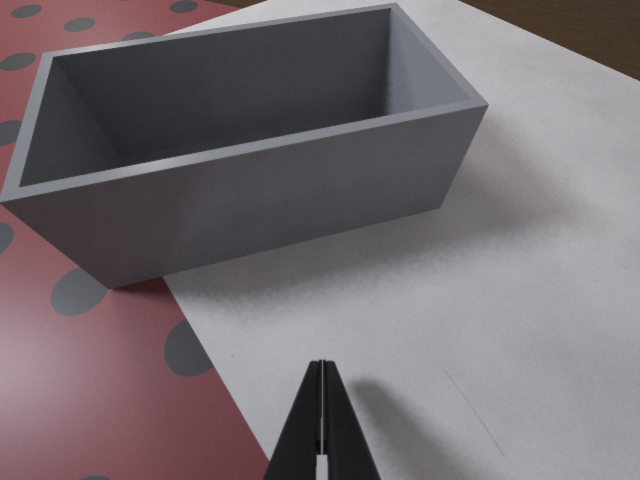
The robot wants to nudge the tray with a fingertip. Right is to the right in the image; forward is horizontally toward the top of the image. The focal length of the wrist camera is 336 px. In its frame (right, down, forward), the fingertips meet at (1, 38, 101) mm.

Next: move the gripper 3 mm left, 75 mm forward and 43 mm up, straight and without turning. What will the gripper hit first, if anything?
The tray

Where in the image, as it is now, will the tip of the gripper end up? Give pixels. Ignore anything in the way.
(311, 84)
